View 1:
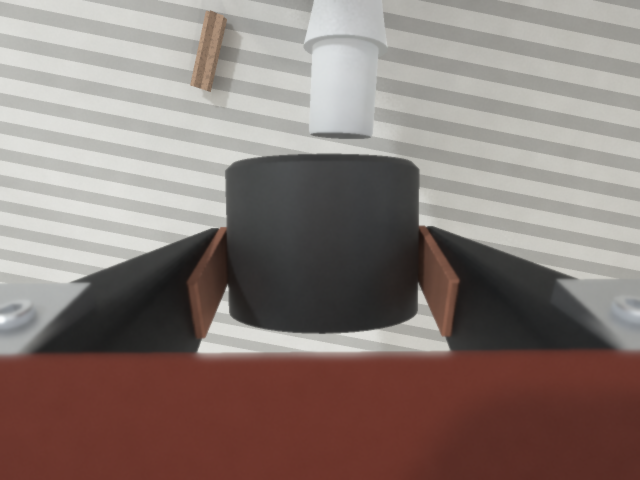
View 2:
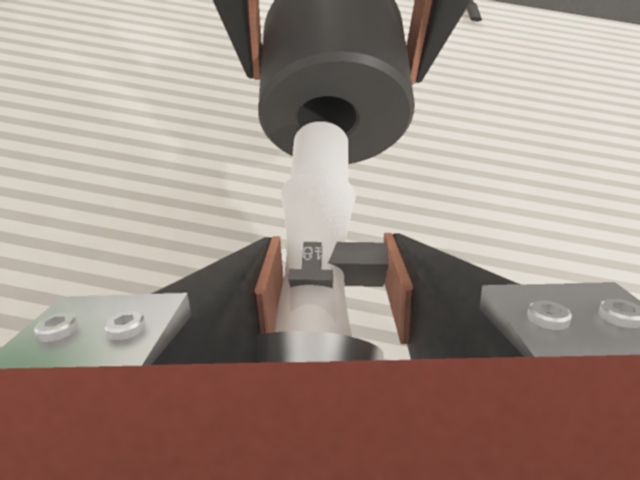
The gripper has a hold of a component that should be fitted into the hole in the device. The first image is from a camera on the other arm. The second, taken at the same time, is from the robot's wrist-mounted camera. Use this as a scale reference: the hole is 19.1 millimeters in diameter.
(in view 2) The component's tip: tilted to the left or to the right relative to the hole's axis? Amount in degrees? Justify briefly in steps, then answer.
Tip at x=321, y=141
50 mm back along its center line: x=313, y=288
If it were straight, that would be at x=324, y=294
The difference has a component of 10.1 px to the left
At about 3.91 px/mm, that's 10.1 / 3.91 = 2.6 mm
Its tail end leans asin(2.6 / 50) = 3° that way, so its tip points to the right
Final answer: 3 degrees right

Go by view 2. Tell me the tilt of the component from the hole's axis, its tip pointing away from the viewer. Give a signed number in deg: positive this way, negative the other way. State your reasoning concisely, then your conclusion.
Tip at x=321, y=141
50 mm back along its center line: x=313, y=288
If it were straight, that would be at x=324, y=294
The difference has a component of 5.3 px toward the viewer
At about 1.26 px/mm, that's 5.3 / 1.26 = 4.2 mm
Its tail end leans asin(4.2 / 50) = 5° that way, so its tip points away from the viewer
Final answer: 5

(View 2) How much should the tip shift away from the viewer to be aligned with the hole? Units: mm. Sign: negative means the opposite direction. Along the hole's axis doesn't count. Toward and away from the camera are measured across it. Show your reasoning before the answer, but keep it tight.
View 2: tip at x=321, y=141, hole at x=326, y=120
View 1: tip at x=340, y=135, hole at x=333, y=165
Let g be the gap along the axis, d the offset away from view 2's camera, and s the offset to the right in view 2
s ≈ -1.9 mm
In view 2 it looks 6.0 mm out along the axis: 0.74 g + 0.67 d + 0.01 s = 6.0
In view 1 it looks 7.7 mm out along the axis: 0.99 g - 0.11 d + 0.01 s = 7.7
Solving: g = 7.8 mm, d = 0.3 mm
Final answer: -0.3

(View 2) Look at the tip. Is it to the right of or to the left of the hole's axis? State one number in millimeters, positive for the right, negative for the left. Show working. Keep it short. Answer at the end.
Tip at x=321, y=141, hole at x=326, y=120
Gap along the axis ≈ 7.8 mm
Pushed straight in, it lands at x=320, y=121
Its miss has a component of 6.0 px to the left
Scale that way ≈ 3.12 px/mm
Offset = 6.0 / 3.12 = 1.9 mm
Final answer: -1.9
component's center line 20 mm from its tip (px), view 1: x=345, y=55
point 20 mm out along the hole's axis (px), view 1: x=333, y=87
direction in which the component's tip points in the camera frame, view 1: [-0.05, 0.99, 0.16]
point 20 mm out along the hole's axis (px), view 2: x=328, y=172
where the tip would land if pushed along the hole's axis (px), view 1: x=340, y=165
